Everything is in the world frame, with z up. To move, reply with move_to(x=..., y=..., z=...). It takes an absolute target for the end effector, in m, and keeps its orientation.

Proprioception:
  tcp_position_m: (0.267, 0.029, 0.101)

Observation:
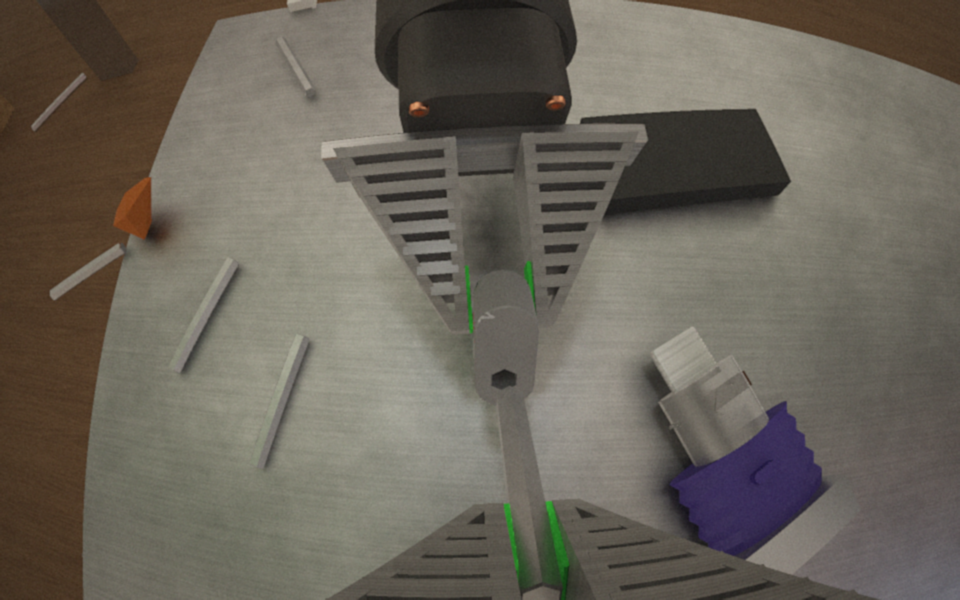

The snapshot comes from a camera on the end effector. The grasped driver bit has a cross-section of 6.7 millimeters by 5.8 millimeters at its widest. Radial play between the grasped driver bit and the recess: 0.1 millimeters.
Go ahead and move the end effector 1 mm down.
move_to(x=0.267, y=0.029, z=0.100)
